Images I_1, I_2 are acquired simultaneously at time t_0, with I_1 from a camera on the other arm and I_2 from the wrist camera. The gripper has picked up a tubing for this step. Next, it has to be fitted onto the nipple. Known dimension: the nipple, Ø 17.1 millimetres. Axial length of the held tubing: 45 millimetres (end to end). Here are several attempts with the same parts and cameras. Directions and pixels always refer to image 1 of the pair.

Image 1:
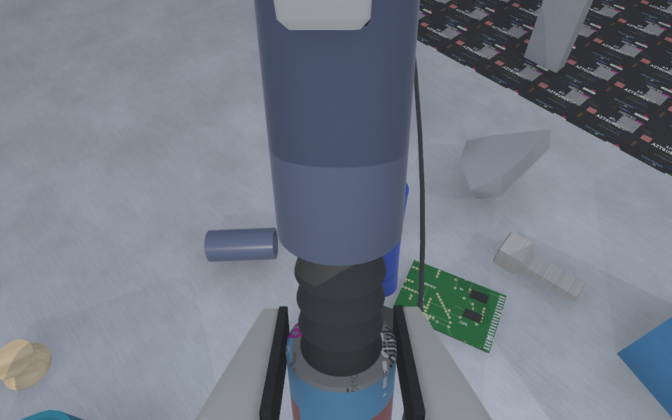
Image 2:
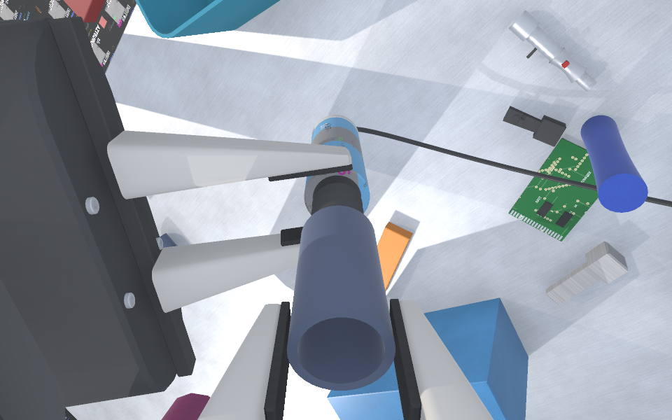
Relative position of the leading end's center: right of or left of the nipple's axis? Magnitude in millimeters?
0.0 mm
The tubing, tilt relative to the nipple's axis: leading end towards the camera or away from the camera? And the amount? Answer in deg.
0 degrees
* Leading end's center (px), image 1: (339, 228)
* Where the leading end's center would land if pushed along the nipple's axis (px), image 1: (339, 241)

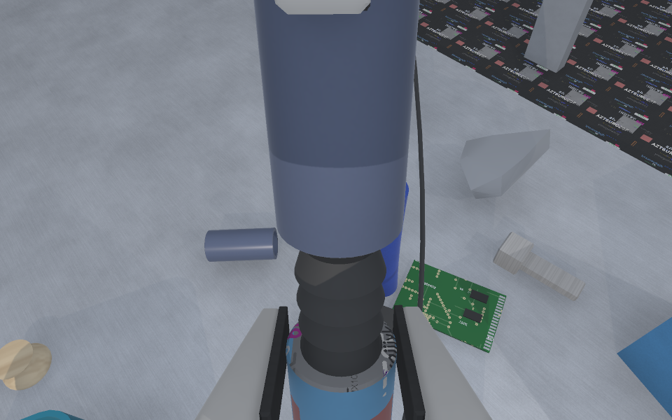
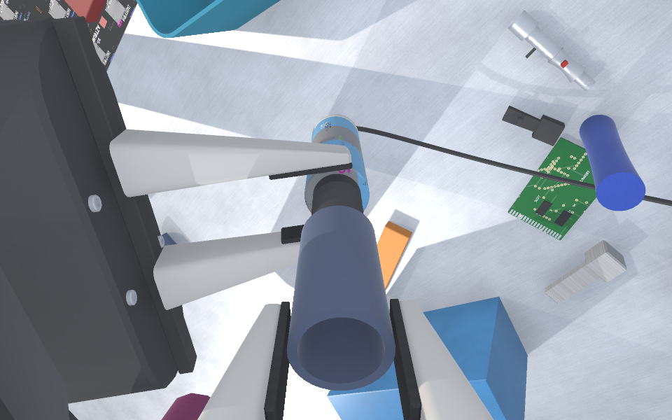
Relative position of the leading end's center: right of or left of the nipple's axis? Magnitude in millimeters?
0.0 mm
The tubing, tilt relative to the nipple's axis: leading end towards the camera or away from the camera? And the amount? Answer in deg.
0 degrees
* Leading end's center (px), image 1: (339, 221)
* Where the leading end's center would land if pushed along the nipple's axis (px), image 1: (339, 241)

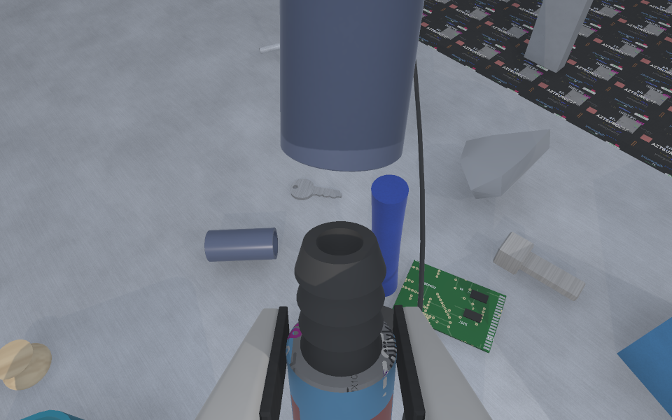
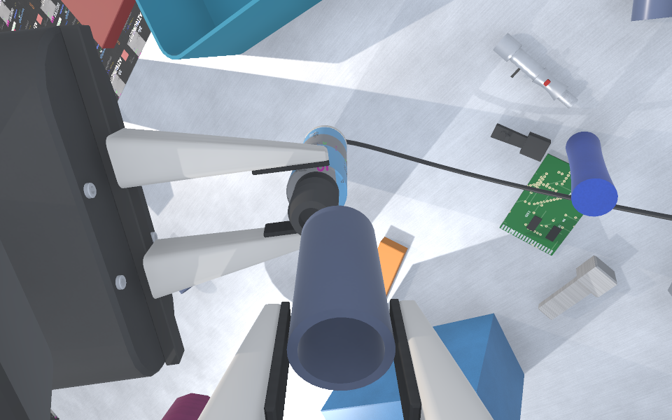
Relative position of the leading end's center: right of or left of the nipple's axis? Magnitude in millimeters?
Right, 0.5 mm
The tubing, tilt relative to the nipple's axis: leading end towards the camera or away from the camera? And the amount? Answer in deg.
Towards, 1 degree
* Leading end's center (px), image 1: (341, 146)
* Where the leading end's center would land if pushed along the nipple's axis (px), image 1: (342, 215)

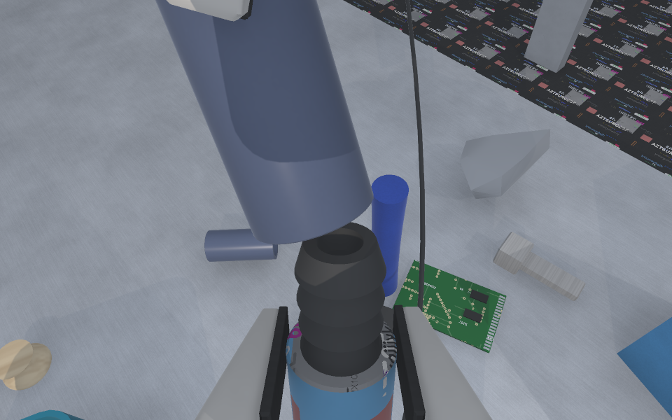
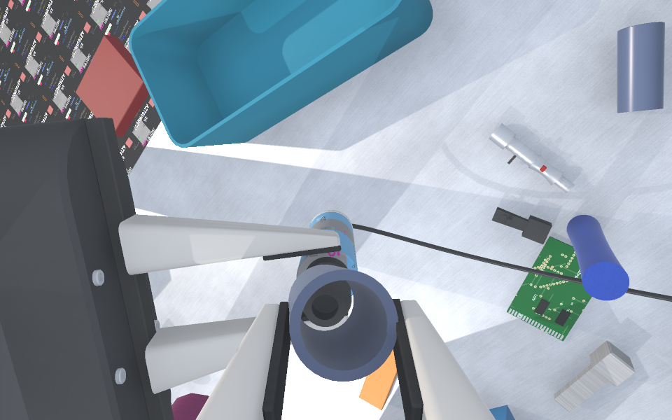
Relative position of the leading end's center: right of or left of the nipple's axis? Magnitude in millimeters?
Left, 4.5 mm
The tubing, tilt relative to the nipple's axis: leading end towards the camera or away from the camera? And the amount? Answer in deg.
Towards, 10 degrees
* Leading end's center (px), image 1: (313, 212)
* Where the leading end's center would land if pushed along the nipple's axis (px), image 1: (314, 239)

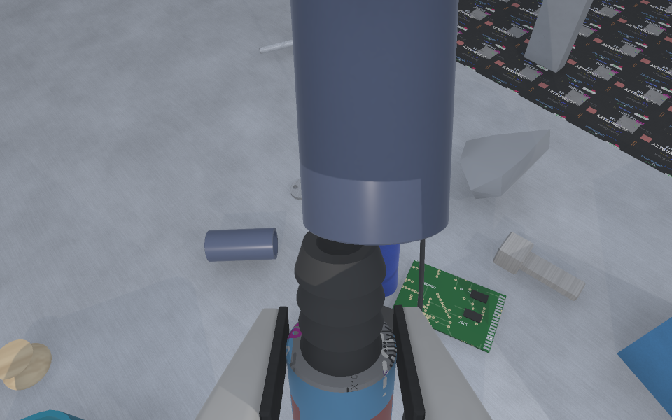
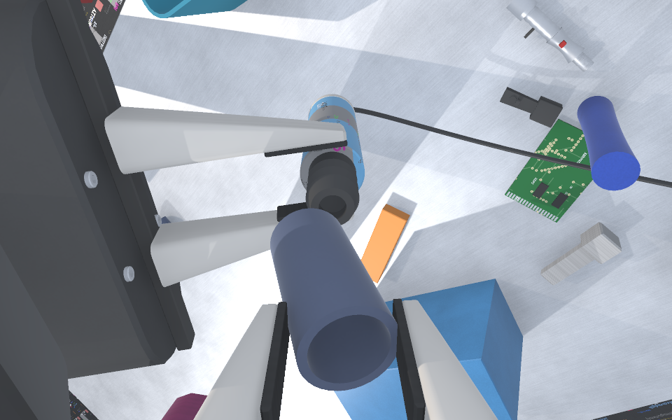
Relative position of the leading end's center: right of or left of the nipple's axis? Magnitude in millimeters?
Right, 5.7 mm
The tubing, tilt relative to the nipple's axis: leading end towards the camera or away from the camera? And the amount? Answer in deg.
Towards, 14 degrees
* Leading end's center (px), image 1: (374, 219)
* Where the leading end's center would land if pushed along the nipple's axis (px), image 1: (372, 269)
